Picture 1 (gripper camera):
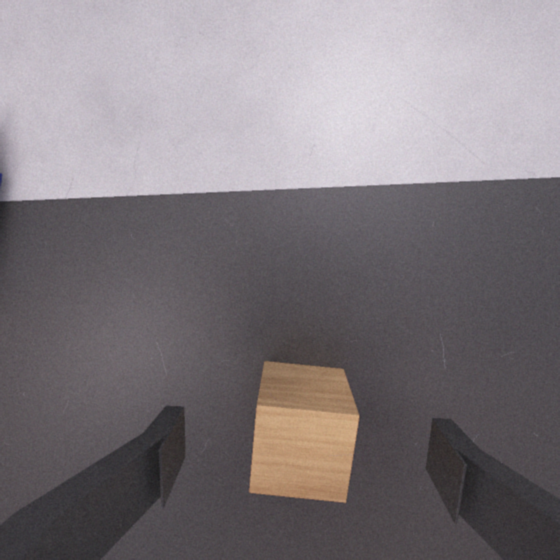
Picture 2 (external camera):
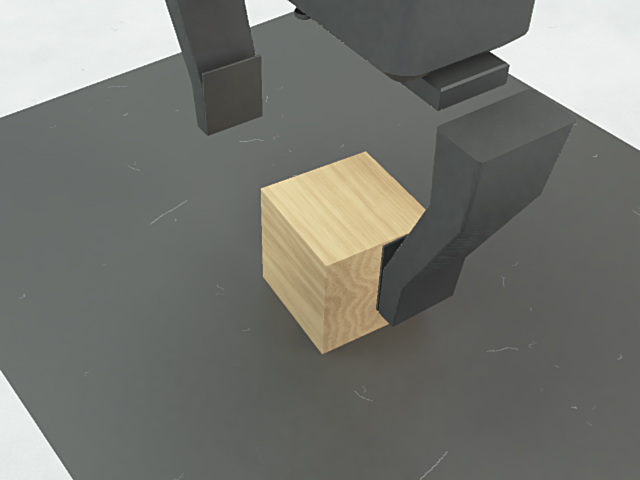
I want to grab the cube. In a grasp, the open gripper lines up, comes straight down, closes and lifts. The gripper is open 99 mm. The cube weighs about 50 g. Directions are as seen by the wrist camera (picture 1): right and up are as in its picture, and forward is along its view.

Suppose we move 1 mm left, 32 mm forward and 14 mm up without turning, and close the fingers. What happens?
It's held firmly, and lifts cleanly.

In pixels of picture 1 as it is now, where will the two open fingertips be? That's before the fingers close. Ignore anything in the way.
(201, 376) and (399, 385)

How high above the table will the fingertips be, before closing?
18 mm

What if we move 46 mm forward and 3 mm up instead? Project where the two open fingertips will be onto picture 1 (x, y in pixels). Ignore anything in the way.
(208, 388) and (391, 396)

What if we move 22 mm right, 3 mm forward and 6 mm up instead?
(238, 414) and (478, 425)

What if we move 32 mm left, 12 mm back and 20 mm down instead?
(91, 500) and (357, 514)

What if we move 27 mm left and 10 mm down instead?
(120, 456) and (362, 468)
